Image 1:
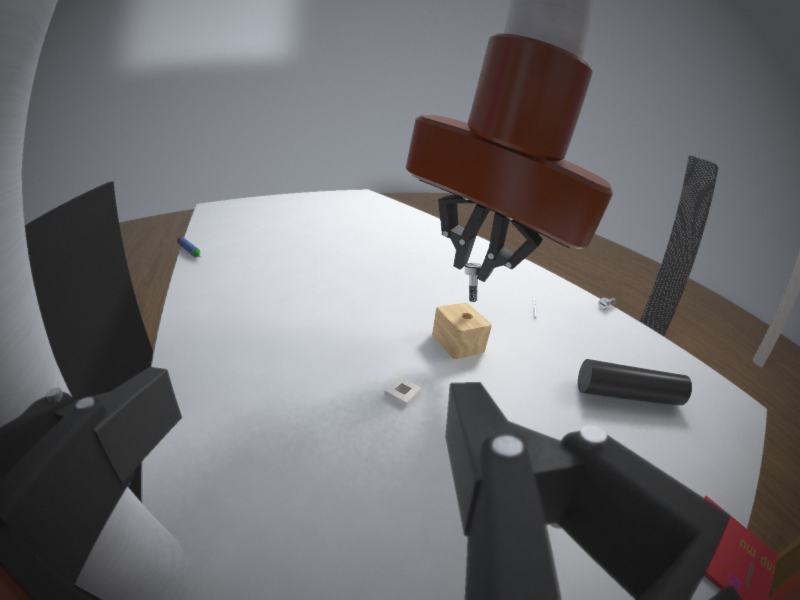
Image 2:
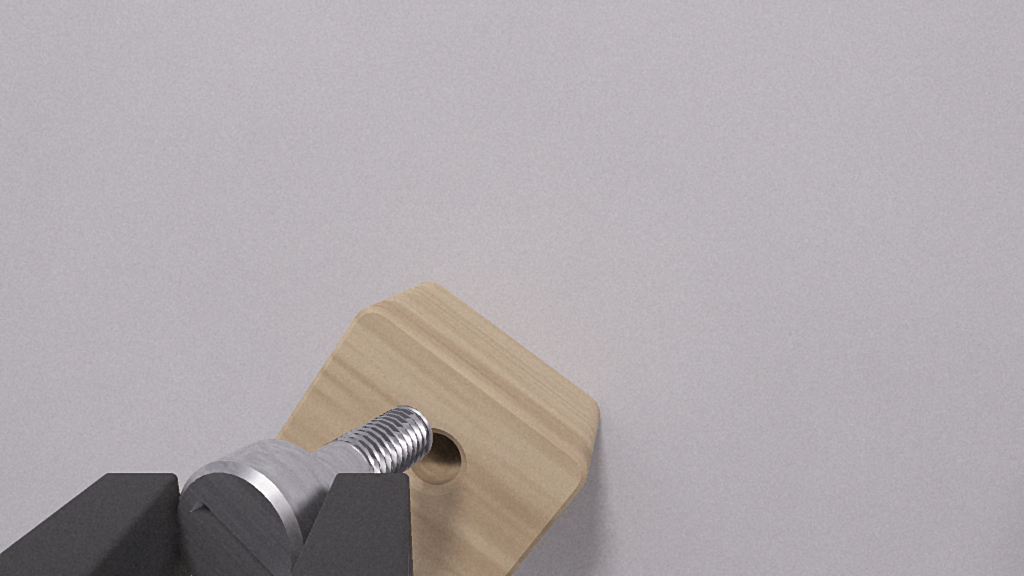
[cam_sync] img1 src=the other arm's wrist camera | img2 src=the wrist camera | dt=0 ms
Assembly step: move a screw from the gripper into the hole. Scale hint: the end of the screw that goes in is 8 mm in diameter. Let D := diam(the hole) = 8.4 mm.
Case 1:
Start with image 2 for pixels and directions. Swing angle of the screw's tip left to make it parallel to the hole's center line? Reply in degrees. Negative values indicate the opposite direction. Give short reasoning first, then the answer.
Tip at (408,433)
30 mm back along its center line: (248,532)
If it were straight, that would be at (300,544)
The difference has a component of 55.5 px left
At about 9.82 px/mm, that's 55.5 / 9.82 = 5.7 mm
Its rear end leans asin(5.7 / 30) = 11° that way, so its tip points right
=> 11

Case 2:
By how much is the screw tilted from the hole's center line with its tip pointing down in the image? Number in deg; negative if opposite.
1

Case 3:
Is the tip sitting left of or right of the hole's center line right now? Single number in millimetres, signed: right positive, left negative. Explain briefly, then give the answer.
Tip at (408,433), hole at (432,461)
Gap along the axis ≈ 11.4 mm
Pushed straight in, it lands at (433,406)
Its miss has a component of 1.9 px right
Scale that way ≈ 6.4 px/mm
Offset = 1.9 / 6.4 = 0.3 mm
=> 0.3

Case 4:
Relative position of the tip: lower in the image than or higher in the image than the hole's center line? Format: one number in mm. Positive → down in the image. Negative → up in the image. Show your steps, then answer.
Tip at (408,433), hole at (432,461)
Gap along the axis ≈ 11.4 mm
Pushed straight in, it lands at (433,406)
Its miss has a component of 55.2 px up in the image
Scale that way ≈ 6.37 px/mm
Offset = 55.2 / 6.37 = 8.7 mm
=> -8.7
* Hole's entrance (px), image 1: (466,315)
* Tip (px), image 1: (473,300)
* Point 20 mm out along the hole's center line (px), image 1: (471,295)
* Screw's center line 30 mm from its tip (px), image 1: (473,267)
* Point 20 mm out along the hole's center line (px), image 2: (384,523)
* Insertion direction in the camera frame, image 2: [0.19, -0.15, 0.97]
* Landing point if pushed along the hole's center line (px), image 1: (470,312)
